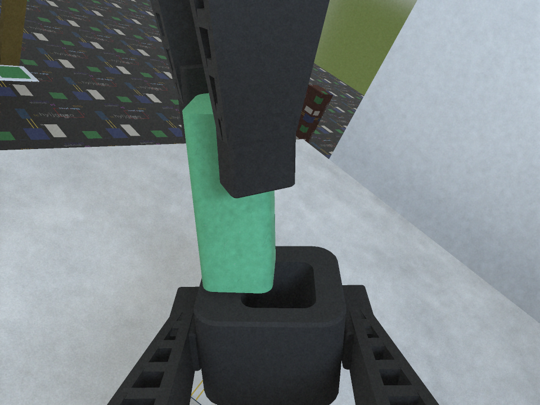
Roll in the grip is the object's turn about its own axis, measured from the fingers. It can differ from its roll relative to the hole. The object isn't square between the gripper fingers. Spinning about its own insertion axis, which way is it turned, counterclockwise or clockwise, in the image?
clockwise
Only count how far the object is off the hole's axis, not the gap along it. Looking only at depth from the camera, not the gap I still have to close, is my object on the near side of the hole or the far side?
It's on the far side.
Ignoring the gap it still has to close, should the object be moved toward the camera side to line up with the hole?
Yes
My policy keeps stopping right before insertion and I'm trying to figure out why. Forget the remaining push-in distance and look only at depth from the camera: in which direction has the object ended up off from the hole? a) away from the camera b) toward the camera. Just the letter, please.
a
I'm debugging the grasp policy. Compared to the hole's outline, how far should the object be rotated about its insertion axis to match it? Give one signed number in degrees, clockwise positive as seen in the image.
-2.2°
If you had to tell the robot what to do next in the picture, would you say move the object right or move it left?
I'd say move it right.
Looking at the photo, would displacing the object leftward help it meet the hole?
No
